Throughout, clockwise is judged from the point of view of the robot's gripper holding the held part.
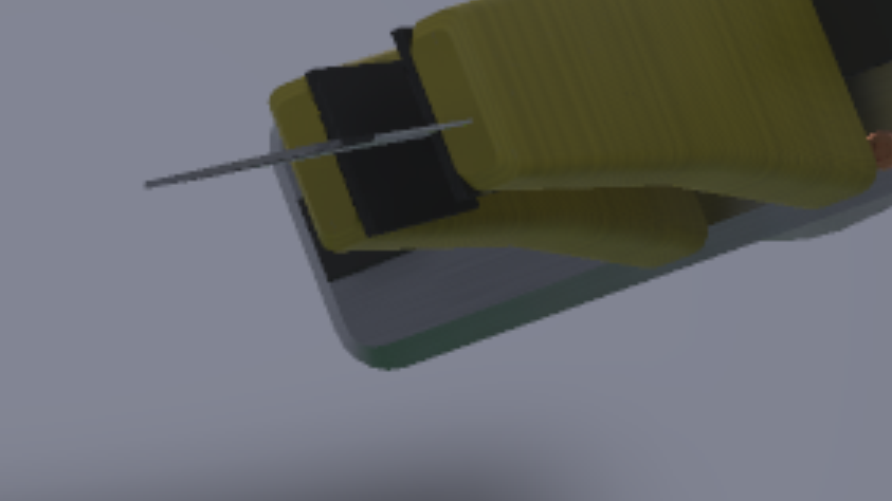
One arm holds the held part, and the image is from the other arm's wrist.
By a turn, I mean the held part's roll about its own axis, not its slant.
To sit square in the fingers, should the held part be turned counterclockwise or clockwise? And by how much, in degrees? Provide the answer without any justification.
10 deg clockwise

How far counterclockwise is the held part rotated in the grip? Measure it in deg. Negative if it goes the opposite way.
10
